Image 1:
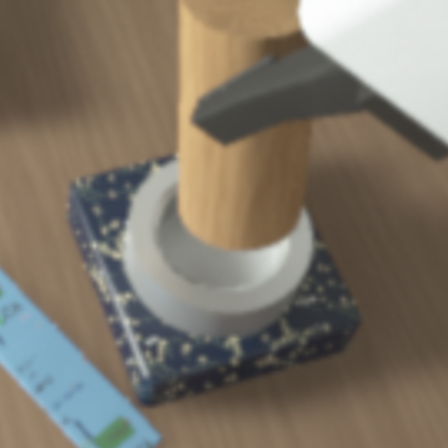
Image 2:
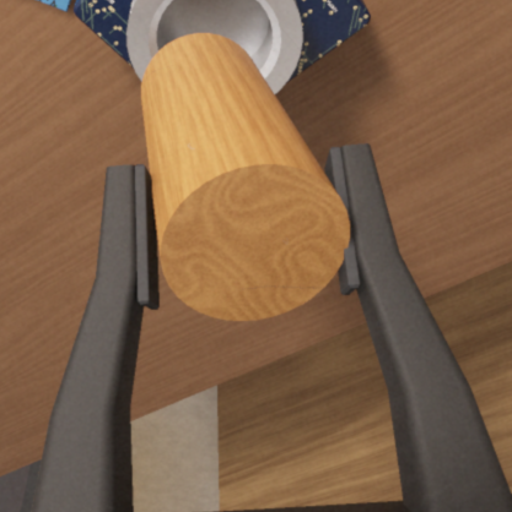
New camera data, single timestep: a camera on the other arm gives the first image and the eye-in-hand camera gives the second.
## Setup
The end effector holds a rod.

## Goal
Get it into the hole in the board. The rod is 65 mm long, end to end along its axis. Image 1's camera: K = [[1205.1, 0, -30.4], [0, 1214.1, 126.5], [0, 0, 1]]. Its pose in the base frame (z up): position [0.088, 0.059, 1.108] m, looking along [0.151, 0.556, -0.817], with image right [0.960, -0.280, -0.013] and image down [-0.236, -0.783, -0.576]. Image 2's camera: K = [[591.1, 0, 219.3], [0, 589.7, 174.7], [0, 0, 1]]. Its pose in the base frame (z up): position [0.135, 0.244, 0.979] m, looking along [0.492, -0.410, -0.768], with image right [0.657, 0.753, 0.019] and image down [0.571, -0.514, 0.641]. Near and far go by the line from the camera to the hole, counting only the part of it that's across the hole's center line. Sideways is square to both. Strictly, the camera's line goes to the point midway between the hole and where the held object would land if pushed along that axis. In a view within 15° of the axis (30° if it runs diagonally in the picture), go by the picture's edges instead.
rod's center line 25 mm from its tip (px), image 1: x=244, y=131
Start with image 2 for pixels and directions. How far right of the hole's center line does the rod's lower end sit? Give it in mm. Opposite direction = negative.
-3.6
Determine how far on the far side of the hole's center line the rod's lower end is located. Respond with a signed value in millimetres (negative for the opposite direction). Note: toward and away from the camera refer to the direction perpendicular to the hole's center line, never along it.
3.1
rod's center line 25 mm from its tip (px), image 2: x=216, y=135
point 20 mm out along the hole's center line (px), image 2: x=215, y=82
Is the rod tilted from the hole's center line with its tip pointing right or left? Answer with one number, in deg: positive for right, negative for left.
-8
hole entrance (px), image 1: x=220, y=229
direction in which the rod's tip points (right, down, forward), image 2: [-0.16, -0.49, 0.86]
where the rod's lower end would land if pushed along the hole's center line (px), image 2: x=201, y=53
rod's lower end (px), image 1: x=239, y=205
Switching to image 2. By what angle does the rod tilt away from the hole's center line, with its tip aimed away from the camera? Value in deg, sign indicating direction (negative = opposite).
10
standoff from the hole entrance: 19.7 mm
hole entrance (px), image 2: x=214, y=43
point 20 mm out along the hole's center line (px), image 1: x=232, y=188
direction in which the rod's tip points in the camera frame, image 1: [0.11, 0.72, 0.68]
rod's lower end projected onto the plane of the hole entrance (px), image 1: x=227, y=245
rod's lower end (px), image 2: x=201, y=92
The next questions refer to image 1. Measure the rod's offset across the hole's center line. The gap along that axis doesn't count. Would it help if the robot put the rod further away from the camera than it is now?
Yes
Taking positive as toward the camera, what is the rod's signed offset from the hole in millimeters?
+3.8 mm
